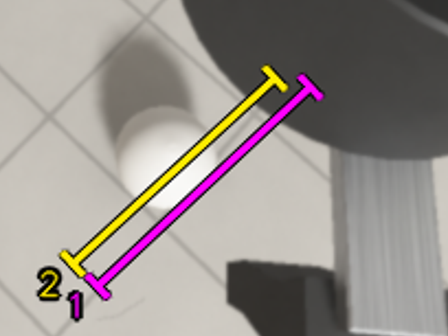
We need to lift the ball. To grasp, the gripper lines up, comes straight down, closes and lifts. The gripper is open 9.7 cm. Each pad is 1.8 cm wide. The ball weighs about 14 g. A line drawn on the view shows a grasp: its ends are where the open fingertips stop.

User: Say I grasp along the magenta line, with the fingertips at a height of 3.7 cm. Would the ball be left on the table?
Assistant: Yes.
